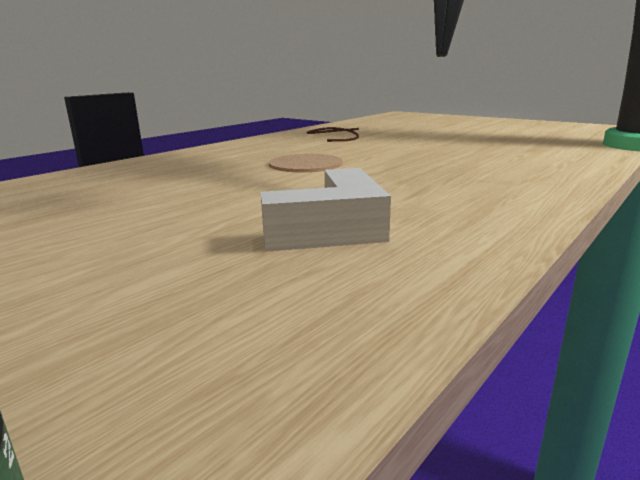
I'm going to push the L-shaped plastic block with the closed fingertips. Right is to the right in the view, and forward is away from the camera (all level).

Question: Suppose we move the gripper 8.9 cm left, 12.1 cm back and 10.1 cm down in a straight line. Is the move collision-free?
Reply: No.
